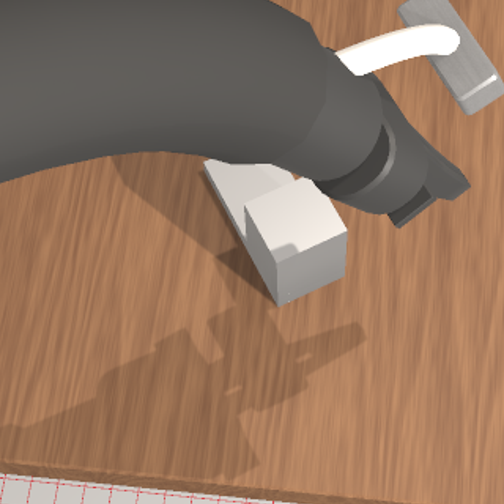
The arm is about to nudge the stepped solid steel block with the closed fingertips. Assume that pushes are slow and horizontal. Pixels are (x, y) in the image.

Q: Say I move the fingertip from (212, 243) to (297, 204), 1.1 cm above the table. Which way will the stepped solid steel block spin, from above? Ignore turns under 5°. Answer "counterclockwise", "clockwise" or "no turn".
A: clockwise
